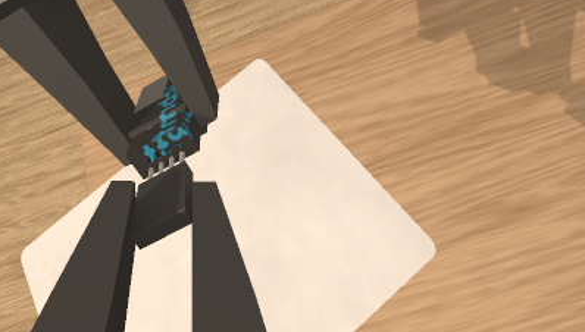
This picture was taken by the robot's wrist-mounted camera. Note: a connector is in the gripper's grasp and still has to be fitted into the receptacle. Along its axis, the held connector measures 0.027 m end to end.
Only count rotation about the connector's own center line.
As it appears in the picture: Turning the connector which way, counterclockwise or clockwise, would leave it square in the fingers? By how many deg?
30.0° clockwise
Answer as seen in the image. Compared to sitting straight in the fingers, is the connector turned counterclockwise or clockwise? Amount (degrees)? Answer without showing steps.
30.0° counterclockwise
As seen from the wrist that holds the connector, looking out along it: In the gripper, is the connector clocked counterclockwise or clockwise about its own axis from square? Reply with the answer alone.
counterclockwise
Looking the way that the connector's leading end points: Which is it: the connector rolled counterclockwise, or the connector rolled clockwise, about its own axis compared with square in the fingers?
counterclockwise
